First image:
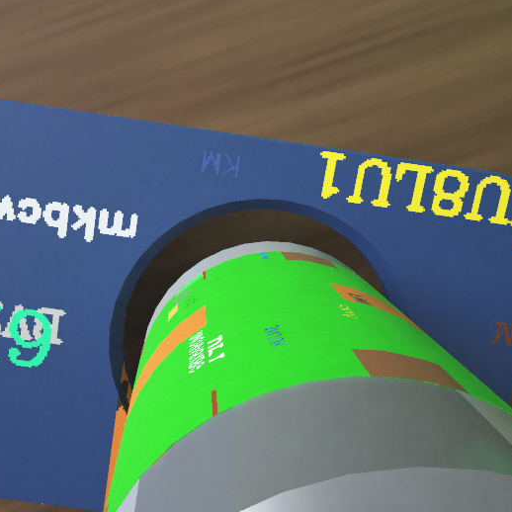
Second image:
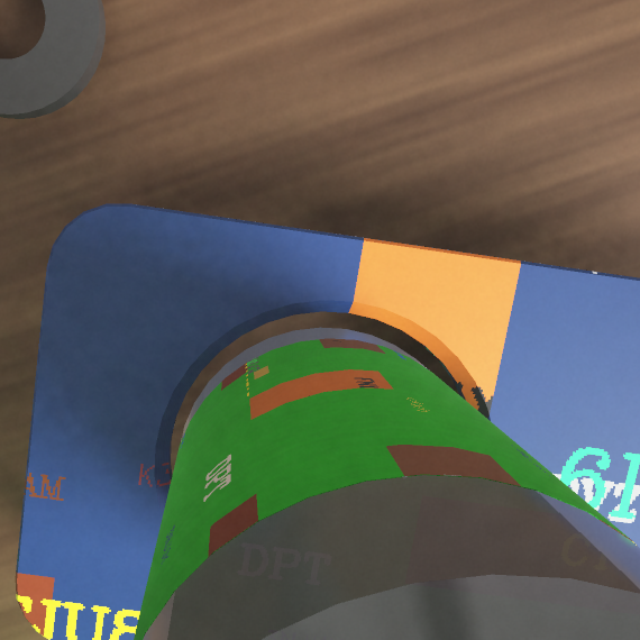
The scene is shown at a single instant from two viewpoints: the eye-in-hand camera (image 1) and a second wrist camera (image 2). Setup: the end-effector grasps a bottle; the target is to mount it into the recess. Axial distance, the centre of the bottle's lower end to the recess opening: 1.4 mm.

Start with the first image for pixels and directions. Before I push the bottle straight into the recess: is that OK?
Yes. It's lined up and straight, so guide it straight in.
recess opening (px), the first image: (259, 348)
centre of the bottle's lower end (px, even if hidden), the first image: (266, 360)
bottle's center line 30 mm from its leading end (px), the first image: (299, 460)
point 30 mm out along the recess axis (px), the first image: (287, 445)
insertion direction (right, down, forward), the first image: [0.01, -0.17, 0.99]
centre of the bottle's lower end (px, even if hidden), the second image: (319, 463)
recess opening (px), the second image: (325, 469)
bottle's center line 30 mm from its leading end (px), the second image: (356, 575)
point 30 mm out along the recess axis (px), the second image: (365, 579)
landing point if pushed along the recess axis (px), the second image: (318, 459)
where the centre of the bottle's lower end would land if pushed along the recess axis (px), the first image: (265, 357)
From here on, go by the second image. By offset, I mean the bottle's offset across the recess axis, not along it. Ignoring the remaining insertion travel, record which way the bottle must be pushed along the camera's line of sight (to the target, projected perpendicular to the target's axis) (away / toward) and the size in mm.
Away, 1.8 mm
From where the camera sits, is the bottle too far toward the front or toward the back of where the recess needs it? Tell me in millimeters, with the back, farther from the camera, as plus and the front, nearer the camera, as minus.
-1.8 mm
